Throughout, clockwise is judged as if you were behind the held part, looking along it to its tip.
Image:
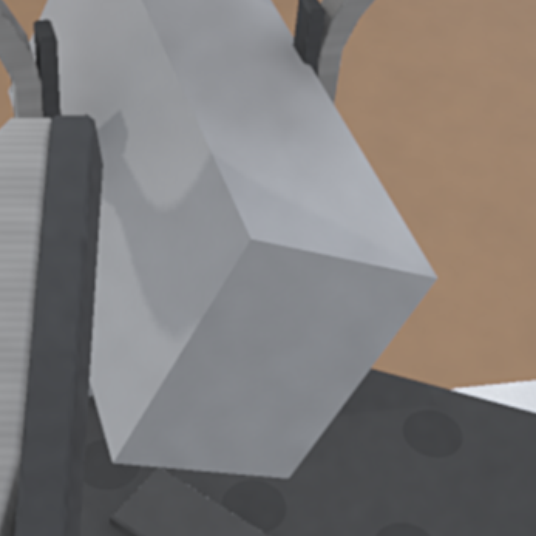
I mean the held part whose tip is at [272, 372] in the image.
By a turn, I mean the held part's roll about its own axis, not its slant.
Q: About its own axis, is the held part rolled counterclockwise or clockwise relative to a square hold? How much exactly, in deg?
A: counterclockwise, 24°

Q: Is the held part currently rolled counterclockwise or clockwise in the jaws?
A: counterclockwise
